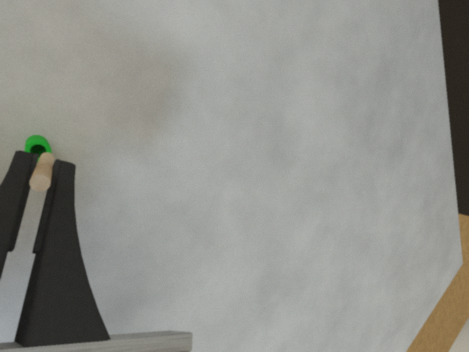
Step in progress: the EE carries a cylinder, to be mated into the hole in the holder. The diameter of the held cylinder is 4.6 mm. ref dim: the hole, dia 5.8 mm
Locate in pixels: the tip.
(47, 158)
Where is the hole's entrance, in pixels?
(38, 151)
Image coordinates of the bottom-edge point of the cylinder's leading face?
(48, 163)
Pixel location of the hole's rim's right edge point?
(46, 150)
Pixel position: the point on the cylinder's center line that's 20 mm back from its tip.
(45, 165)
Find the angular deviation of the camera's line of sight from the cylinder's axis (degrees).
7.9
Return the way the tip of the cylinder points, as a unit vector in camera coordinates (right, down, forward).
[-0.50, -0.20, 0.84]
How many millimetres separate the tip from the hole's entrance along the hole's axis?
Hard to tell when looking along the axis: probably 0 to 13 mm. A side view would help.
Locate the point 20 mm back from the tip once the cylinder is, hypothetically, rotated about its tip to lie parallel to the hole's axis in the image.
(49, 166)
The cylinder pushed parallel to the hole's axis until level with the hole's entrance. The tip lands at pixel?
(46, 154)
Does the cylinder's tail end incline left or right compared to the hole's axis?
Left
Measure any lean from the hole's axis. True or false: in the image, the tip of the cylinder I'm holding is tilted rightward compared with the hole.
True
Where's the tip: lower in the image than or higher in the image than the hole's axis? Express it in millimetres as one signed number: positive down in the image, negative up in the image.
+1.8
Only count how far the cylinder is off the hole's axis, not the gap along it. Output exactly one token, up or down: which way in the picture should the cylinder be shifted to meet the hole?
up
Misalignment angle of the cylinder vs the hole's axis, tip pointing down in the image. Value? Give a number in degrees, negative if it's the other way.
+1.2
